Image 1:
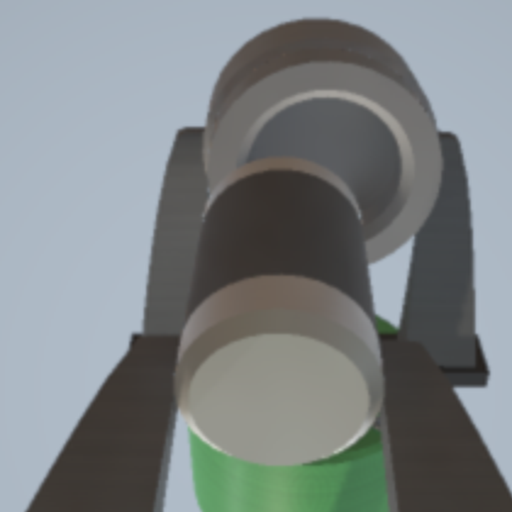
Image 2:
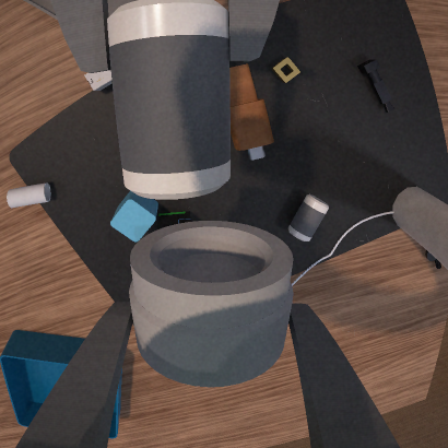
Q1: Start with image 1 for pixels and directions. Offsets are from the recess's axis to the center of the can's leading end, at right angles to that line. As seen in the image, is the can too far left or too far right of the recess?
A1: Too far left
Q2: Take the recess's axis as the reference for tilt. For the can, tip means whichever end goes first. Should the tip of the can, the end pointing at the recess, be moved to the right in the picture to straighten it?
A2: No
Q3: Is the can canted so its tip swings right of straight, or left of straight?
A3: Right
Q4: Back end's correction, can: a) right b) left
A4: a
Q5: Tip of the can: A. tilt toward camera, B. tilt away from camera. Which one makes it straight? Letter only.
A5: B
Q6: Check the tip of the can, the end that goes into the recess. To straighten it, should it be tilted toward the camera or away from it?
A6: Away from it
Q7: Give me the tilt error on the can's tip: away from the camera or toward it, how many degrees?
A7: Toward the camera, 1.7°
